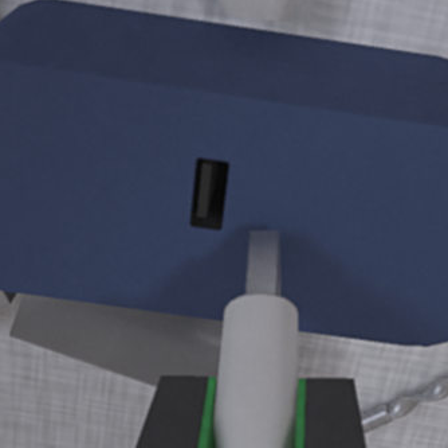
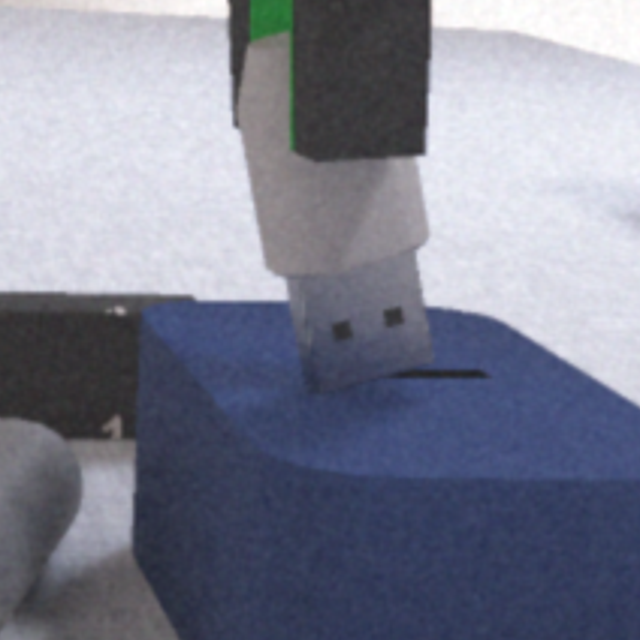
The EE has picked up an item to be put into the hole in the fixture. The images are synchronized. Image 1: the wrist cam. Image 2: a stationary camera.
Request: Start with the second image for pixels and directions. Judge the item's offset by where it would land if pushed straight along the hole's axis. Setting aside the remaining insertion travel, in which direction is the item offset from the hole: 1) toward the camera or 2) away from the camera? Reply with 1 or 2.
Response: 1

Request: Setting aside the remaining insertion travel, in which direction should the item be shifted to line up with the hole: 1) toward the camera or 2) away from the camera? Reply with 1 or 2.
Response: 2

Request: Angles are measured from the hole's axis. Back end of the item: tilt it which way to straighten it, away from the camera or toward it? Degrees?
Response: Away from the camera, 8°

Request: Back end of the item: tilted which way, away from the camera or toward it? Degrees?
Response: Toward the camera, 8°

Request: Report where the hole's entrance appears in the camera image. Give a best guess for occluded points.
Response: [427, 373]

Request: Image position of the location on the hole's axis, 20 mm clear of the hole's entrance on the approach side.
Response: [439, 176]

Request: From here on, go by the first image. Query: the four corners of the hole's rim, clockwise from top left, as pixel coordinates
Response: [196, 156], [230, 161], [221, 231], [189, 226]

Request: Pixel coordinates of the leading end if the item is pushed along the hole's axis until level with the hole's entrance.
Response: [266, 248]

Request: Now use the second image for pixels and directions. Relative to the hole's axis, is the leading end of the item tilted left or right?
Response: Right

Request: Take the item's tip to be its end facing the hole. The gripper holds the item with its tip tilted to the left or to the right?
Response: The tip is tilted to the right.

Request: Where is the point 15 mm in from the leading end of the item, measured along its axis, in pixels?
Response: [343, 226]

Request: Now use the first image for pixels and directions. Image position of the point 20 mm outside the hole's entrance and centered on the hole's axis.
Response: [184, 284]

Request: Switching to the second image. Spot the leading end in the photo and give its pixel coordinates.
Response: [369, 374]

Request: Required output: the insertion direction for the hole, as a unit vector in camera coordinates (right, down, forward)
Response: [-0.05, 0.99, 0.15]

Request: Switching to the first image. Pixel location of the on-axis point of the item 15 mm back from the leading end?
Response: [261, 344]

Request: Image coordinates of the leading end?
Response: [265, 254]

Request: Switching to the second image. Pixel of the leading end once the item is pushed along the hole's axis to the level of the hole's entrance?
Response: [368, 391]

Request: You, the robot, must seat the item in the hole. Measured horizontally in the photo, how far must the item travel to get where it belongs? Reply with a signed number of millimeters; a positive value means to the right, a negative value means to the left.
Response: +5.6 mm

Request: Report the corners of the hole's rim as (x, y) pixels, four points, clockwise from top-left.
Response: [359, 368], [481, 369], [494, 379], [371, 377]

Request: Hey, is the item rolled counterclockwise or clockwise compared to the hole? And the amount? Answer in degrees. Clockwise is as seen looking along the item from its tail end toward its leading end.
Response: 8° counterclockwise

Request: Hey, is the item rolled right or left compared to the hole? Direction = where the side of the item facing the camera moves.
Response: Right

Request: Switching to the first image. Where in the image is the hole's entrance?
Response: [209, 194]

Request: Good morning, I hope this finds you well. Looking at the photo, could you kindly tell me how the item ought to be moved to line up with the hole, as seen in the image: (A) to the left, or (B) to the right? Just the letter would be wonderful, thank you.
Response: A

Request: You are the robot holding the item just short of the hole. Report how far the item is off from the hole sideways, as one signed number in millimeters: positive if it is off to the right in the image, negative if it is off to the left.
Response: +10.3 mm
